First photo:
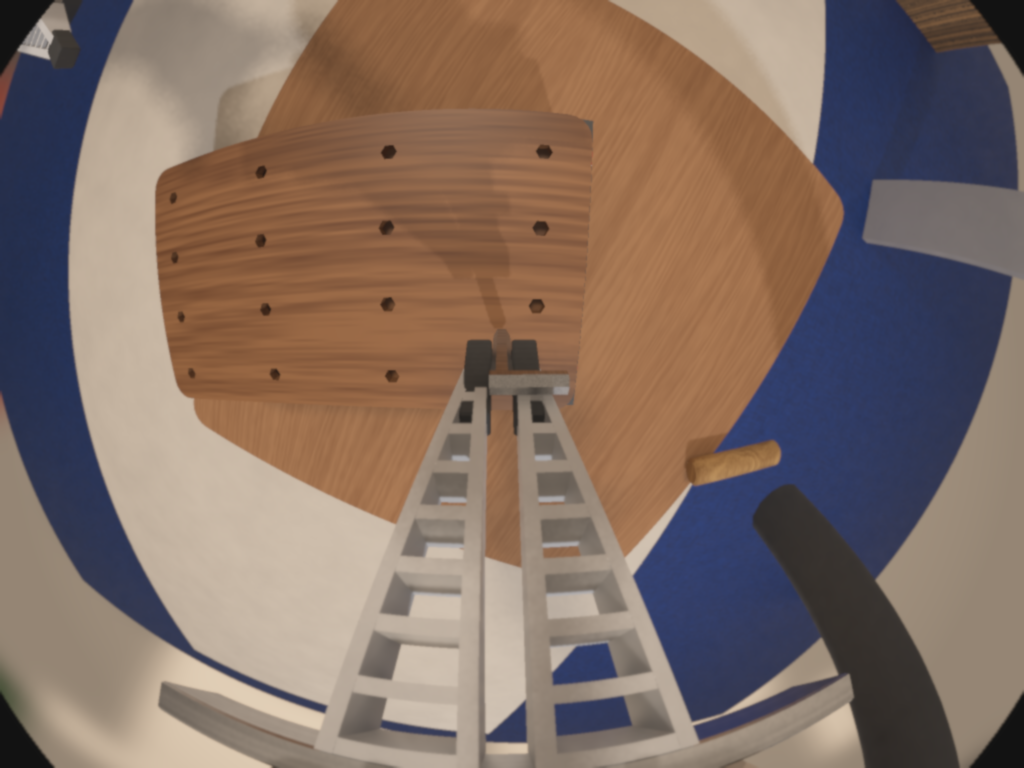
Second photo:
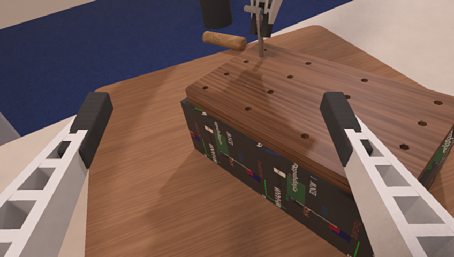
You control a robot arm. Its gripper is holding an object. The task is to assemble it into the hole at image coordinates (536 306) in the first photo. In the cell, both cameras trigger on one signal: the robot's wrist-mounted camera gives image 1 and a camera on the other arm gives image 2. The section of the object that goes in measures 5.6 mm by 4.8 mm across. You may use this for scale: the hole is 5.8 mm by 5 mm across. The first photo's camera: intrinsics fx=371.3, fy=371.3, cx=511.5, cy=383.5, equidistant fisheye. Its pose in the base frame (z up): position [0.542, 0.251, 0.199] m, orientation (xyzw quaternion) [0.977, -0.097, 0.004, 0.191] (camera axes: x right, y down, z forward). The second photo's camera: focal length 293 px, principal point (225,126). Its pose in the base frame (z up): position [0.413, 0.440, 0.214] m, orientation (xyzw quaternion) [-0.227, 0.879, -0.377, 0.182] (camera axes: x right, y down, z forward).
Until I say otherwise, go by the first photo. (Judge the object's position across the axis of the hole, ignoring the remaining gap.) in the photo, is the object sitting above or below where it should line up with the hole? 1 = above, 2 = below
2
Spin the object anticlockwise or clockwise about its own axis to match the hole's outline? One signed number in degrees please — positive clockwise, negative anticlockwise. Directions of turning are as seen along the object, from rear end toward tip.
2
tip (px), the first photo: (501,335)
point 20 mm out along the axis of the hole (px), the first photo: (544,318)
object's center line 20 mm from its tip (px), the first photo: (501,353)
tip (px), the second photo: (261,56)
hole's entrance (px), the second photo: (246,61)
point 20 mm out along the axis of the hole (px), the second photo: (244,42)
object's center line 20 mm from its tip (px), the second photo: (260,36)
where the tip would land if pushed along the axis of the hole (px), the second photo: (262,60)
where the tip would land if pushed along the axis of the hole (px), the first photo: (501,332)
